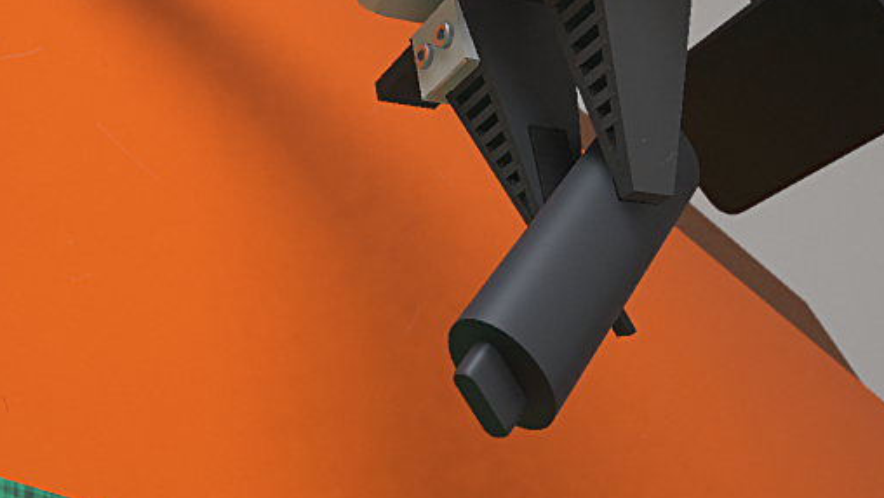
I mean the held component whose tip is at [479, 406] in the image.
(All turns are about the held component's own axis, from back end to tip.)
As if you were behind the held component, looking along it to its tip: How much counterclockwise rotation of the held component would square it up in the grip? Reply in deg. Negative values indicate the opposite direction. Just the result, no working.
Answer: -20
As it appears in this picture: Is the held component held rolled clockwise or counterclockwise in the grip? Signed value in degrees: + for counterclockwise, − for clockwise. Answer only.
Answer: -20
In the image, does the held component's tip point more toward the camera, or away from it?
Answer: toward
